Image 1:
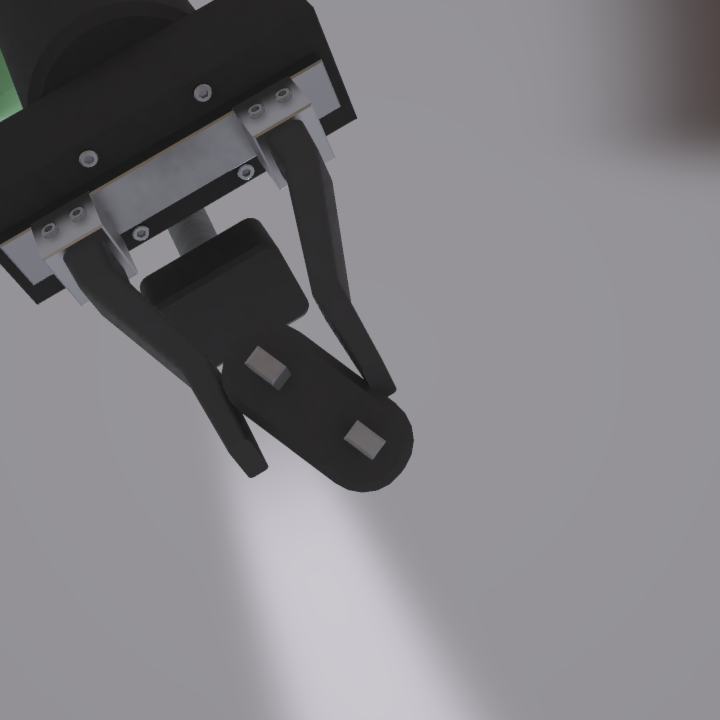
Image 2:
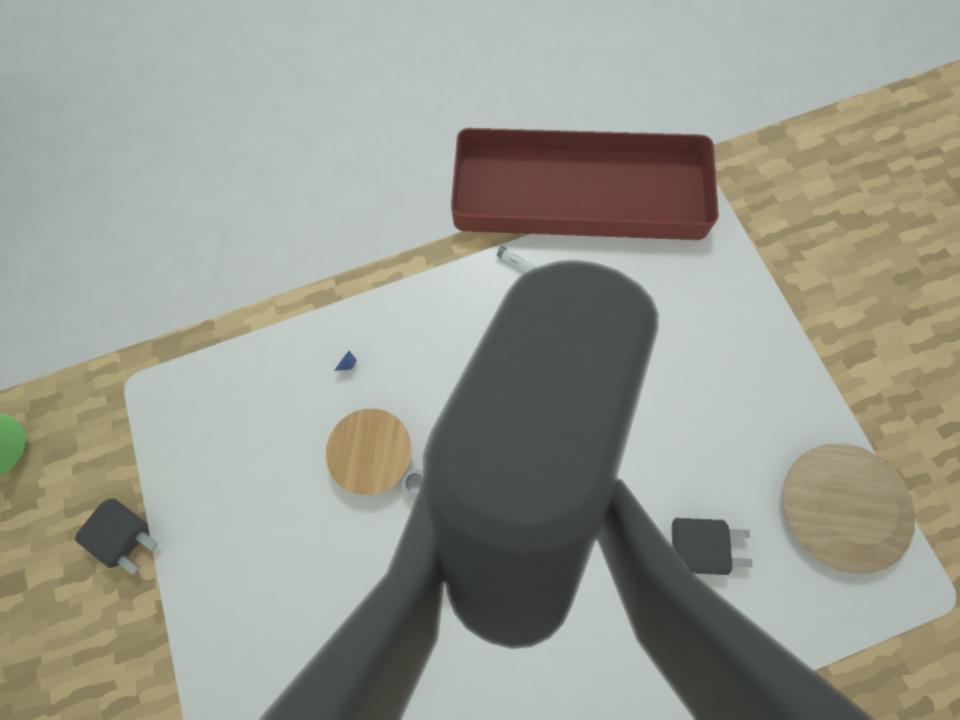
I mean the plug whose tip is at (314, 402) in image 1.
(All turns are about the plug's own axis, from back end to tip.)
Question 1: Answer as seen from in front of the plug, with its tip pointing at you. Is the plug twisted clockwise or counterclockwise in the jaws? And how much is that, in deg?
counterclockwise, 22°
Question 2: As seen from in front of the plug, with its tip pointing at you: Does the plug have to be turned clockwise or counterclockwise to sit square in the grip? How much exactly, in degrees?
clockwise, 22°
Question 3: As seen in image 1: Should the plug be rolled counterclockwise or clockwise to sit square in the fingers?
clockwise
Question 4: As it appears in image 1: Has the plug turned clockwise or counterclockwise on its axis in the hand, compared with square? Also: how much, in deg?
counterclockwise, 22°
